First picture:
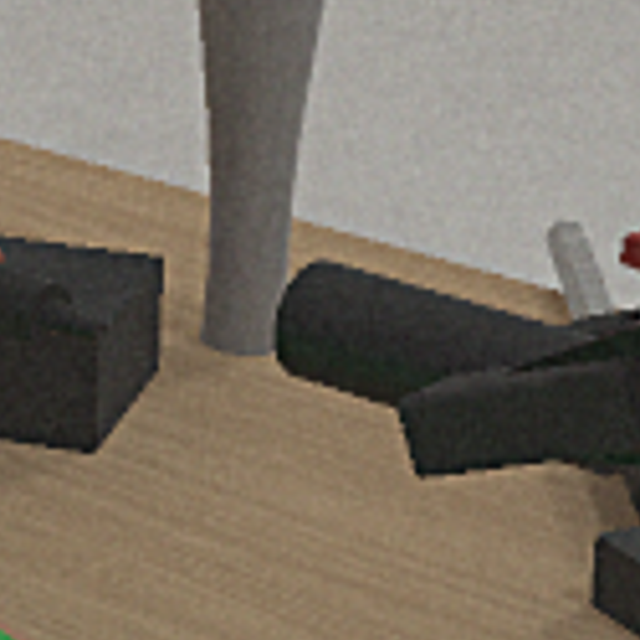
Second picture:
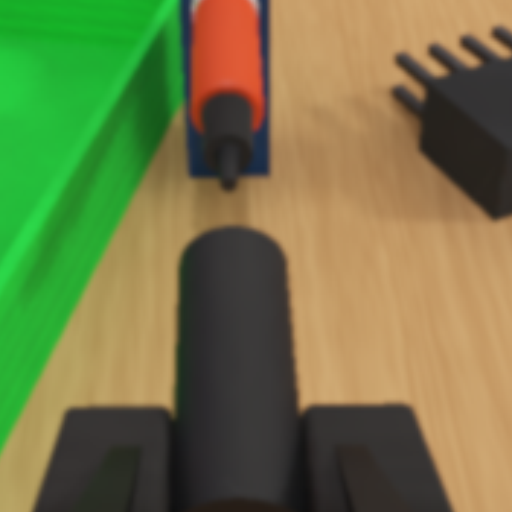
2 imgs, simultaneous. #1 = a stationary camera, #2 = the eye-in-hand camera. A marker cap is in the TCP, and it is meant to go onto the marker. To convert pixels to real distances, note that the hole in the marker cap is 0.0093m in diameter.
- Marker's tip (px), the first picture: (101, 332)
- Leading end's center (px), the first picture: (308, 317)
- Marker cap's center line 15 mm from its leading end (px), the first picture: (433, 355)
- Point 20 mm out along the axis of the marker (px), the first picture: (250, 381)
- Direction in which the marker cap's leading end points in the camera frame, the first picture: [-0.69, -0.21, 0.69]
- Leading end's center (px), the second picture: (232, 266)
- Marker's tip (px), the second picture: (228, 185)
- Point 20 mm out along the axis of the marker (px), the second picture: (231, 283)
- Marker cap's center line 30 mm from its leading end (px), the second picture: (238, 486)
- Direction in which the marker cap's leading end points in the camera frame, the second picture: [0.05, -0.63, 0.77]
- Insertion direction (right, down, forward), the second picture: [0.05, -0.63, 0.77]
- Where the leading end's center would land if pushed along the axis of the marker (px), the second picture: (229, 133)
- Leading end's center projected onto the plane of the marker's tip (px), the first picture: (105, 255)

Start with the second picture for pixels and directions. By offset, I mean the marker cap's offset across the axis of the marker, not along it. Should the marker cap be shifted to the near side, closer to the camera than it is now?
No

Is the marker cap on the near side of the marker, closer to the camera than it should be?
Yes

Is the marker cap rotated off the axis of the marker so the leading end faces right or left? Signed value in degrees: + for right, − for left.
0

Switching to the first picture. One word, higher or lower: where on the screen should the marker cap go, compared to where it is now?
lower

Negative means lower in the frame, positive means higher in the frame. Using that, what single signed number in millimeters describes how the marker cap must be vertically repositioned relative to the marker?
-8.0 mm
